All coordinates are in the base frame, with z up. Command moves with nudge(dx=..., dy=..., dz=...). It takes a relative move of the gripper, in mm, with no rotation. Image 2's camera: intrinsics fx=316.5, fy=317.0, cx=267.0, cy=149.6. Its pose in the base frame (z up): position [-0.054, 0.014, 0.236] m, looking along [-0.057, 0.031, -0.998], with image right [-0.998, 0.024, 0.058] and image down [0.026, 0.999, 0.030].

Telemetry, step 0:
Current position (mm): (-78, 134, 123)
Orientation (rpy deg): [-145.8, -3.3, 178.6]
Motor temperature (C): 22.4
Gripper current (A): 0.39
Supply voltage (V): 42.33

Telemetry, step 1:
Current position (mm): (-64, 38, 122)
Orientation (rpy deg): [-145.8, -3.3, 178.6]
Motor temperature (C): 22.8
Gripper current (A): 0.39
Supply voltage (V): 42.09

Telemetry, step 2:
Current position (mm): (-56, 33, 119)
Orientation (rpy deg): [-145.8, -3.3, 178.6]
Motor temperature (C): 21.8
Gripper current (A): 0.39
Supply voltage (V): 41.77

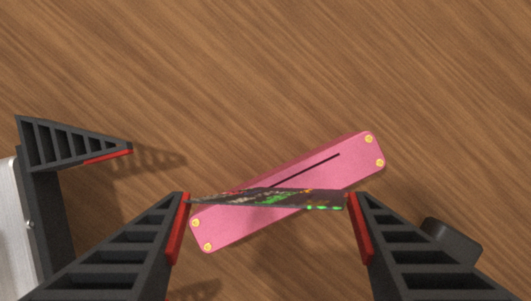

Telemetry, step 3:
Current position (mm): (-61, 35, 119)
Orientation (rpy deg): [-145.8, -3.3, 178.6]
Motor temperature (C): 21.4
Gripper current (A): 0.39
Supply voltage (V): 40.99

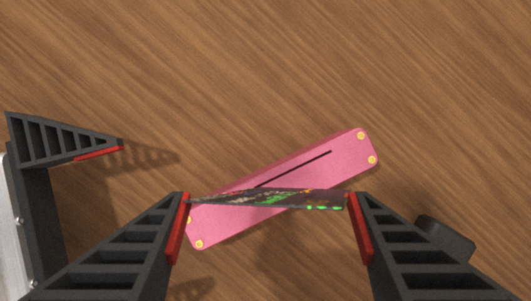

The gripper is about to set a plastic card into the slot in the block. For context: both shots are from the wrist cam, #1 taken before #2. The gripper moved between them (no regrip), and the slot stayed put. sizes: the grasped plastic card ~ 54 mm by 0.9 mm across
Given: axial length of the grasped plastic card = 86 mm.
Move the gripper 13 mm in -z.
nudge(dx=0, dy=0, dz=-13)
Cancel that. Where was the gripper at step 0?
(-78, 134, 123)
